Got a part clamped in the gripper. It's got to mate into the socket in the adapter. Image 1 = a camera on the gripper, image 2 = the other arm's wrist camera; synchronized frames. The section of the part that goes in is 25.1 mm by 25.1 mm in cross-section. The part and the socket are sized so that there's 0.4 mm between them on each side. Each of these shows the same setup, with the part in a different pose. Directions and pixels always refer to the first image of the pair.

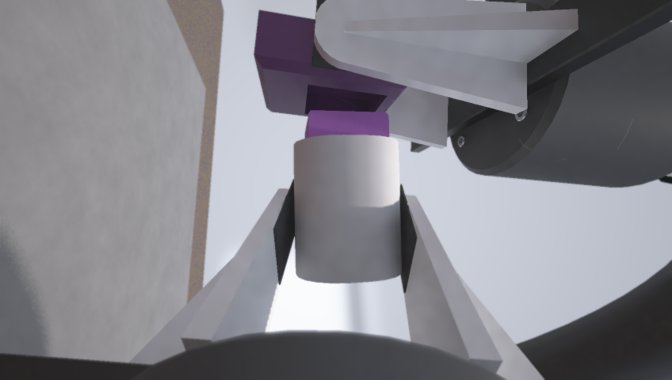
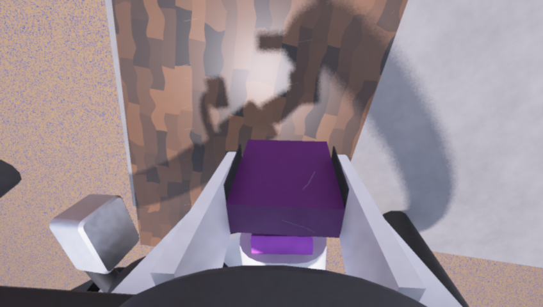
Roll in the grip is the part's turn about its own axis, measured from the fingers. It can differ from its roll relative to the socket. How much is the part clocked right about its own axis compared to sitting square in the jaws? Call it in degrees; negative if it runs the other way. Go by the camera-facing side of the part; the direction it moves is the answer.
10.7

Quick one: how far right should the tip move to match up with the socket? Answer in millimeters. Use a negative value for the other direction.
-0.6
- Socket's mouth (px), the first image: (341,105)
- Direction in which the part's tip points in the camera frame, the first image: [-0.02, -1.00, 0.05]

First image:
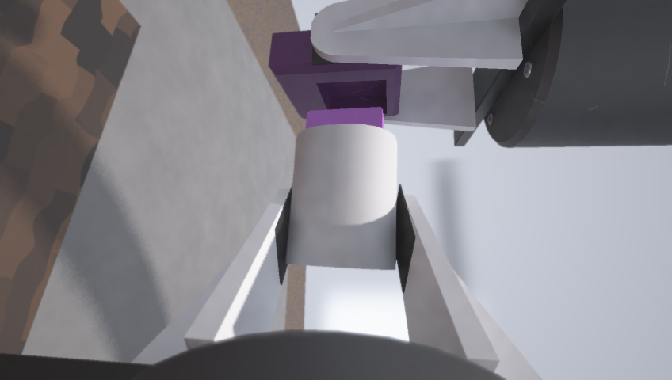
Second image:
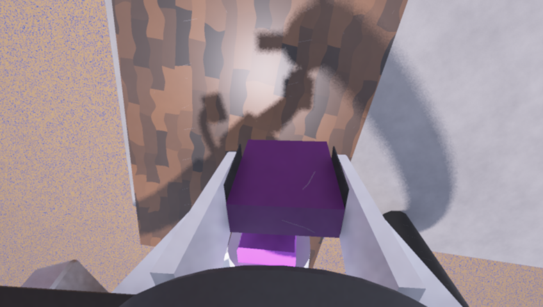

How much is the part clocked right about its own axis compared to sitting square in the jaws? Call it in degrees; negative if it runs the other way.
-10.3

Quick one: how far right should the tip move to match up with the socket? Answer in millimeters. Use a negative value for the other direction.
1.3
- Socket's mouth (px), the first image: (354,99)
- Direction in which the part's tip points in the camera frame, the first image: [0.06, -0.97, 0.23]

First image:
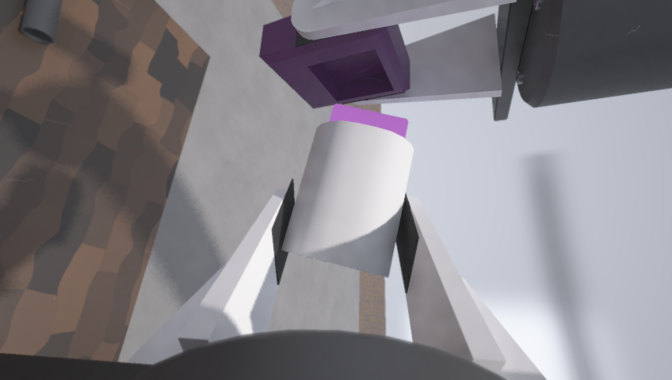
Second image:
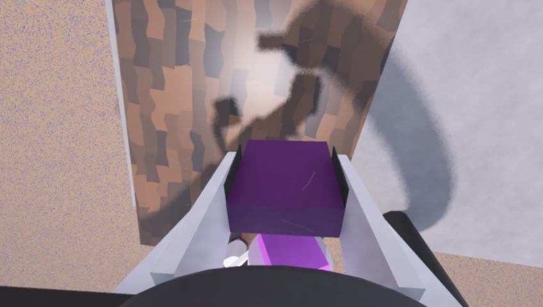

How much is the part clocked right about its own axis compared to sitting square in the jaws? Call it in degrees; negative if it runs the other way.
0.7

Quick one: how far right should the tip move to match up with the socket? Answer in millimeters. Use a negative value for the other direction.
-6.4
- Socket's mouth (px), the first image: (353,79)
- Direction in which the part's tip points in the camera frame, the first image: [0.24, -0.94, 0.24]
